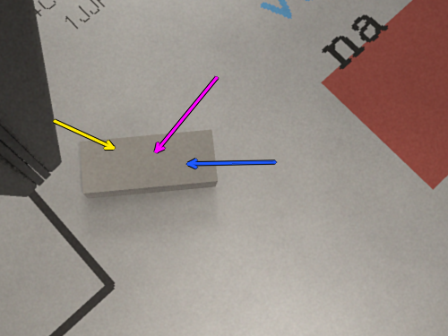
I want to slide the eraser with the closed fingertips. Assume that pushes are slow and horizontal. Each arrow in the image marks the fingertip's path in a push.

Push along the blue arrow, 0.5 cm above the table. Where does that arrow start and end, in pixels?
From [274, 162] to [188, 163]

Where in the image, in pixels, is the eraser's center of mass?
[148, 164]

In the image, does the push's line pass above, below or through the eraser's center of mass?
Through it

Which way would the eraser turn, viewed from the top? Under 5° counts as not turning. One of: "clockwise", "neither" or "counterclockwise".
neither
